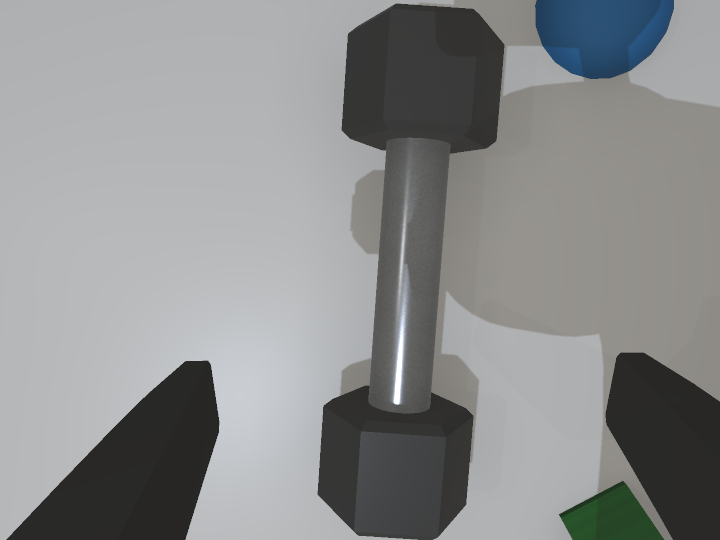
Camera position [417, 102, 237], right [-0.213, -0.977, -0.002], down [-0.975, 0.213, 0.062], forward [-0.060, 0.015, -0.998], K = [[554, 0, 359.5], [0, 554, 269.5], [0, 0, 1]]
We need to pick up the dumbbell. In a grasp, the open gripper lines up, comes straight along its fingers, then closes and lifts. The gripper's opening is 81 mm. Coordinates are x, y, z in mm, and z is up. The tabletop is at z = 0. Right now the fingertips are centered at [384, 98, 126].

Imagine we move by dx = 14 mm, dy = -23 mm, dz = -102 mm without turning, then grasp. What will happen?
It's held firmly, and lifts cleanly.

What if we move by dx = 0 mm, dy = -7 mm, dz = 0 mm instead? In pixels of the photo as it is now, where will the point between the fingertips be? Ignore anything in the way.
[444, 383]

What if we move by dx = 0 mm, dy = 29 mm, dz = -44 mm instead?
[299, 368]
